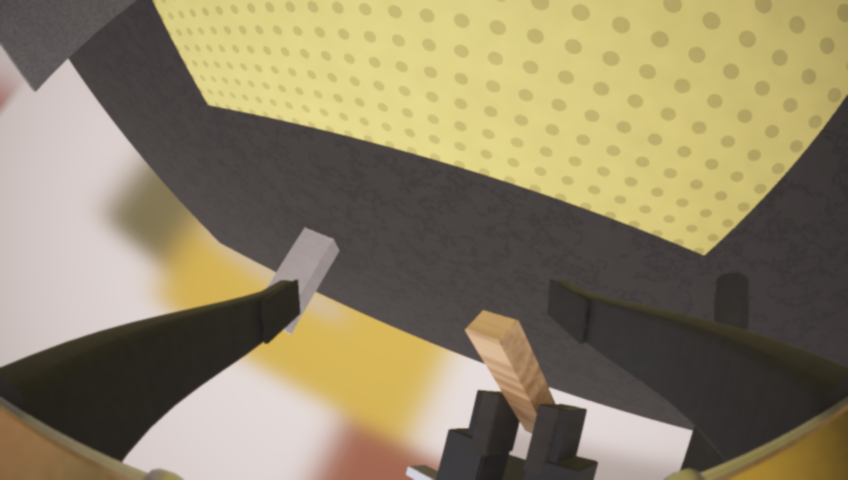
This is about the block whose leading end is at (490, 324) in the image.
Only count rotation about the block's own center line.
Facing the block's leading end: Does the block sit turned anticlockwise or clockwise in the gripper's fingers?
clockwise
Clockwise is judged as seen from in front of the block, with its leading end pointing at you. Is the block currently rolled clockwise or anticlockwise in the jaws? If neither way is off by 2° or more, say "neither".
clockwise
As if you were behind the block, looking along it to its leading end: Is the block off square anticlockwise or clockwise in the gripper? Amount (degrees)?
anticlockwise, 11°
